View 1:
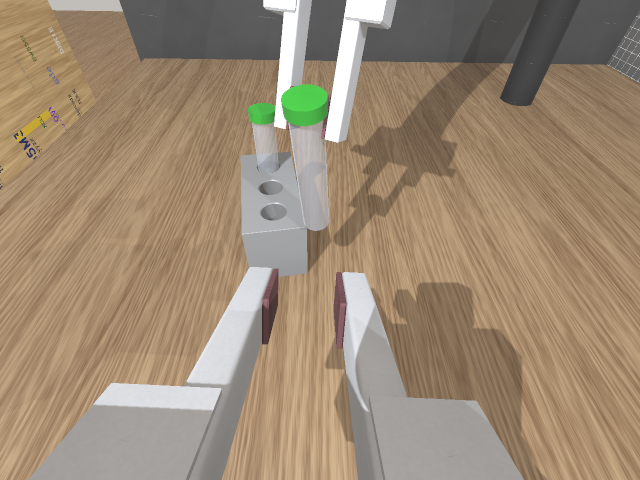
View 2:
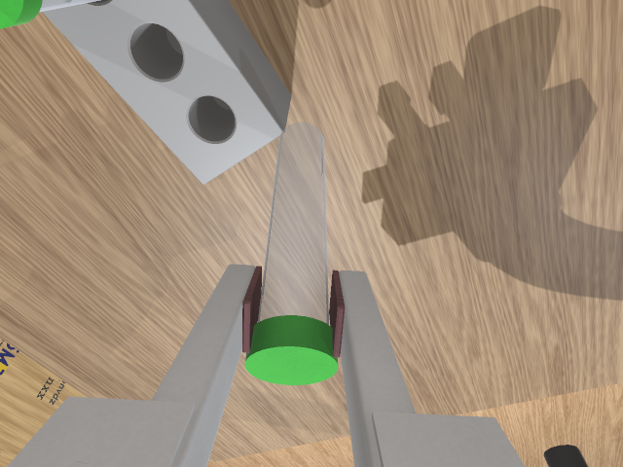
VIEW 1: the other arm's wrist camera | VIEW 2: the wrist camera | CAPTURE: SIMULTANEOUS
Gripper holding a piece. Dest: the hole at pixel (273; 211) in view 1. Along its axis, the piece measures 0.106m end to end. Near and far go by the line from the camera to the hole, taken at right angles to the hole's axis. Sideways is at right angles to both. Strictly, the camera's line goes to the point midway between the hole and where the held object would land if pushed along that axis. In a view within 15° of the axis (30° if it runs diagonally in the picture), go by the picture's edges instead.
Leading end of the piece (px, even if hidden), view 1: [316, 221]
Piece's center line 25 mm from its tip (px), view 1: [314, 200]
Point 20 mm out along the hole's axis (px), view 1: [271, 192]
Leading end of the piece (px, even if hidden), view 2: [301, 140]
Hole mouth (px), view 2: [211, 120]
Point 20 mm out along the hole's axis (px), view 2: [200, 136]
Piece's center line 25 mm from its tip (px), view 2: [300, 174]
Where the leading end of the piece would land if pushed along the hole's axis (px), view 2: [302, 133]
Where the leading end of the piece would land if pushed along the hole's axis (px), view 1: [316, 229]
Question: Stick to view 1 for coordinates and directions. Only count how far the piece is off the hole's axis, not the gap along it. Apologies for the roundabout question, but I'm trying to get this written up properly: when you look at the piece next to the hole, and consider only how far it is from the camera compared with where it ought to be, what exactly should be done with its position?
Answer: Move it farther from the camera
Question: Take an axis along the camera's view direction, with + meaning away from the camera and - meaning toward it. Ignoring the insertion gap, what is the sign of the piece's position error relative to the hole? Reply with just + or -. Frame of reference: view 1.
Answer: -
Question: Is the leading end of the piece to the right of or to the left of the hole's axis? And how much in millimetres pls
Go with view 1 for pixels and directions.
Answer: 35 mm right
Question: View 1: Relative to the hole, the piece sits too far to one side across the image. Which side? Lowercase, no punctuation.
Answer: right
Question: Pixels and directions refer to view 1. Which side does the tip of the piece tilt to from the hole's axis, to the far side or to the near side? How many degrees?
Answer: 9.4 degrees to the far side
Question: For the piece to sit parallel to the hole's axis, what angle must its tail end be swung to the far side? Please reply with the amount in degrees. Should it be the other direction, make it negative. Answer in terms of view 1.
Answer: 9.4
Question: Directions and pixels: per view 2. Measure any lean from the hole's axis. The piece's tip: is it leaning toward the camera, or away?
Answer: toward
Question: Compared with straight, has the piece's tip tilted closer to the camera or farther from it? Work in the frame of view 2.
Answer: Closer to the camera.
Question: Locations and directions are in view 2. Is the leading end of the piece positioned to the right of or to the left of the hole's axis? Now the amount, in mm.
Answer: 42 mm right
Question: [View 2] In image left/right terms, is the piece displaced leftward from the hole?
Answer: No
